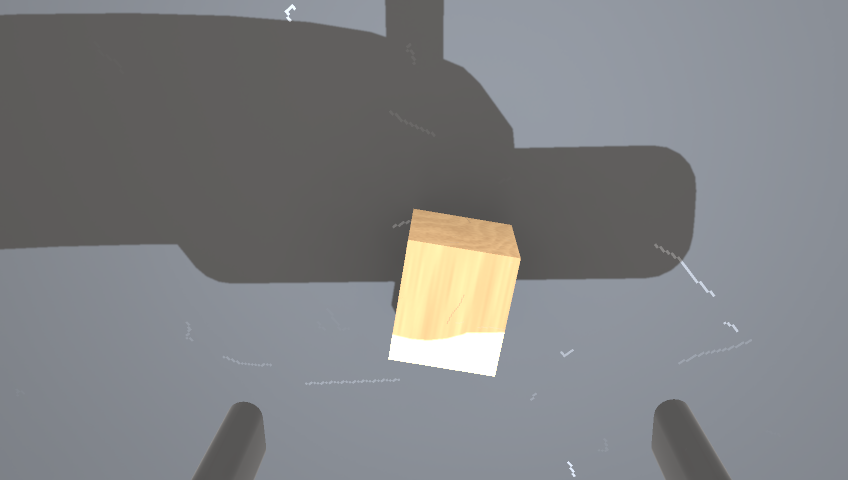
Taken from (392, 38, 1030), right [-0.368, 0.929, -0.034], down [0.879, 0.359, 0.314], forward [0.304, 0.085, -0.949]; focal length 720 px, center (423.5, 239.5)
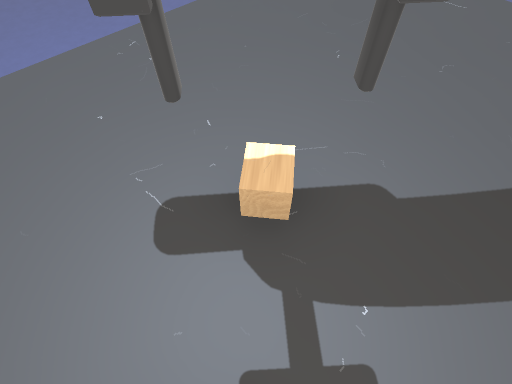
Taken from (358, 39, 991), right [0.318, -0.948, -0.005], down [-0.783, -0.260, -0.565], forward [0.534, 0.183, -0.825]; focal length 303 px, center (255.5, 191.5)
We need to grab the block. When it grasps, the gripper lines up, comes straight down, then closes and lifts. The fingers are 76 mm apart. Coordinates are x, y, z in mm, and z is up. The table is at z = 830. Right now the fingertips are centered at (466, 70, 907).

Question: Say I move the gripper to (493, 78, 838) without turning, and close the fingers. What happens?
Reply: The fingers miss it, and close on air.
